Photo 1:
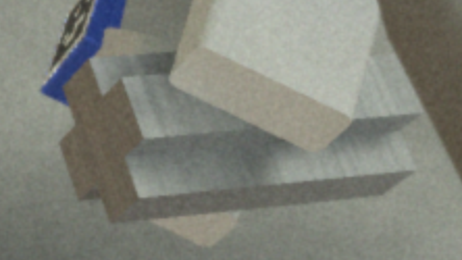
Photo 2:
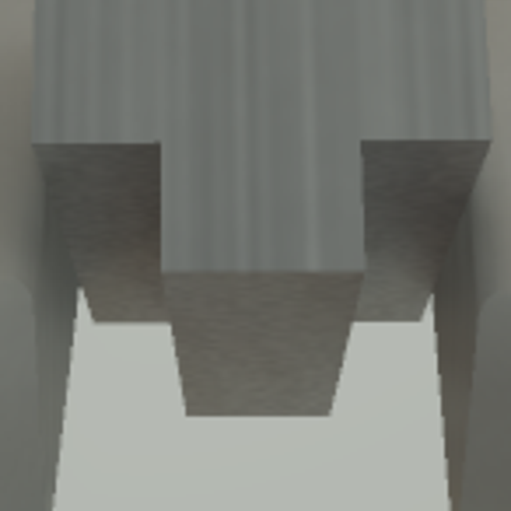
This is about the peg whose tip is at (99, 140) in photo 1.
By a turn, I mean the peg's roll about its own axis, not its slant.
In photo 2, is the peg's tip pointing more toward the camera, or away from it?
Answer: away

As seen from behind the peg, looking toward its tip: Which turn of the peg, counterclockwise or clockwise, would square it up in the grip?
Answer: clockwise

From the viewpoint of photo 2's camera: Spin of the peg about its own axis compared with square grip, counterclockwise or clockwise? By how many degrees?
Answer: counterclockwise, 2°
